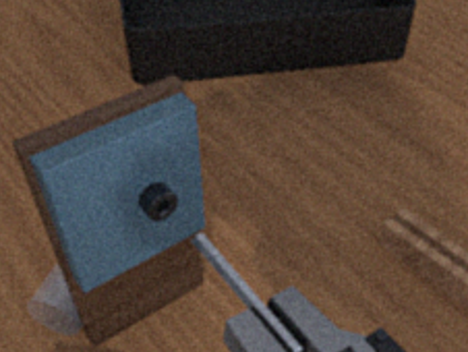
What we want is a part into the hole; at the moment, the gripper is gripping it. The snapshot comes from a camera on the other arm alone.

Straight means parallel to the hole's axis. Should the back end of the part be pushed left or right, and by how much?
Right, 2°
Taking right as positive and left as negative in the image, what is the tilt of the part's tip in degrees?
2°
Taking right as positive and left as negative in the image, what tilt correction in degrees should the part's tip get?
-2°
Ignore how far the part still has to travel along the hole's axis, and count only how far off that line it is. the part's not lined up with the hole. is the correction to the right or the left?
to the left
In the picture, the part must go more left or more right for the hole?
More left
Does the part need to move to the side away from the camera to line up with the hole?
Yes
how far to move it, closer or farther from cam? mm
farther, 2.9 mm
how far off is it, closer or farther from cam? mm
closer, 2.9 mm
